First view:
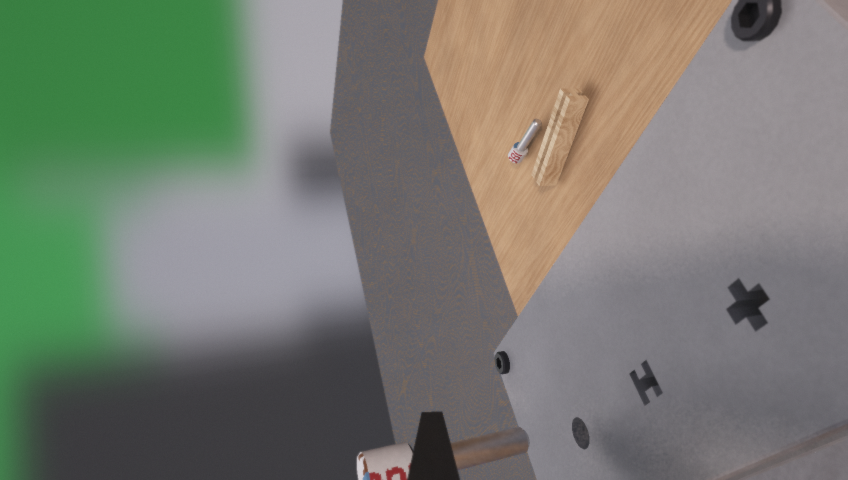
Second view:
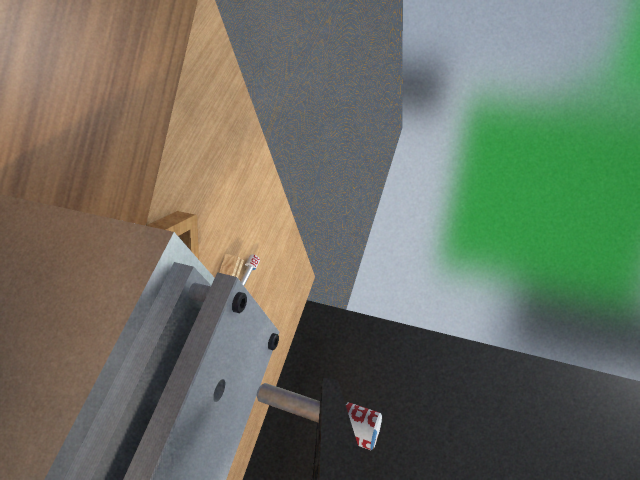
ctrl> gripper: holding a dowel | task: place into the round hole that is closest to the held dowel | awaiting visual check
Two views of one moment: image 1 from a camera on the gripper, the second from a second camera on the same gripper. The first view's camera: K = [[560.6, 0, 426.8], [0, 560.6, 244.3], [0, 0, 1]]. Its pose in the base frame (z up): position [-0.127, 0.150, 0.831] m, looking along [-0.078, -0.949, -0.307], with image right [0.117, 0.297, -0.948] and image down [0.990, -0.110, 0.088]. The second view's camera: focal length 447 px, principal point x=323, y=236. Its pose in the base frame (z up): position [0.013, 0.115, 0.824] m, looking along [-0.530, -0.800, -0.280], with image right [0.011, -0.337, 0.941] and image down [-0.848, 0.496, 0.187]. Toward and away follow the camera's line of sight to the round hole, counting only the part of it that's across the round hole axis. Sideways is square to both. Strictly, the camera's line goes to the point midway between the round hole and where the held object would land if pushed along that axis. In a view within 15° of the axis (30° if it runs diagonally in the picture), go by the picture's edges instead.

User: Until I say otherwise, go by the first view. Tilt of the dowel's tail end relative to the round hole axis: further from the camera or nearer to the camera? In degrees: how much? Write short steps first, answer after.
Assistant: Tip at x=525, y=438
30 mm back along its center line: x=389, y=472
If it were straight, that would be at x=387, y=468
The difference has a component of 1.0 px nearer to the camera
At about 0.99 px/mm, that's 1.0 / 0.99 = 1.0 mm
Its tail end leans asin(1.0 / 30) = 2° that way, so its tip points further from the camera
Answer: Nearer, 2°

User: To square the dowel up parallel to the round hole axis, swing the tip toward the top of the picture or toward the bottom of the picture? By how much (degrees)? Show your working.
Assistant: Tip at x=525, y=438
30 mm back along its center line: x=389, y=472
If it were straight, that would be at x=387, y=468
The difference has a component of 3.8 px toward the bottom of the picture
At about 5.52 px/mm, that's 3.8 / 5.52 = 0.7 mm
Its tail end leans asin(0.7 / 30) = 1° that way, so its tip points toward the top of the picture
Answer: Down, 1°

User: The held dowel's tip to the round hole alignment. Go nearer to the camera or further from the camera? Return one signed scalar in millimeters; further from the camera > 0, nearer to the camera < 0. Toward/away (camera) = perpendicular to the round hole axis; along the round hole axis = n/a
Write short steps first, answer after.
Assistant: The first view: tip at x=525, y=438, round hole at x=580, y=433
The second view: tip at x=259, y=391, round hole at x=219, y=390
Let g be the gap along the axis, d the offset away from the first view's camera, and s the offset downward in the first view
s ≈ -1.2 mm
In the first view it looks 11.4 mm out along the axis: 0.87 g + 0.49 d = 11.4
In the second view it looks -3.2 mm across the axis (down is positive): -0.96 d - 0.28 s = -3.2
Solving: g = 11.0 mm, d = 3.7 mm
Answer: -3.7
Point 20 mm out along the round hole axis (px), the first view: x=493, y=452
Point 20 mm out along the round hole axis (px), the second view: x=282, y=410
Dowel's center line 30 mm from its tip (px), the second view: x=358, y=425
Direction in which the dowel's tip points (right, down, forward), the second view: [-0.93, -0.20, 0.32]
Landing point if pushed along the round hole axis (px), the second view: x=226, y=380
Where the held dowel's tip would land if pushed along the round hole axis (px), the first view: x=570, y=429

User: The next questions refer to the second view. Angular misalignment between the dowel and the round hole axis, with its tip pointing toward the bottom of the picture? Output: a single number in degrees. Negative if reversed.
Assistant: -1
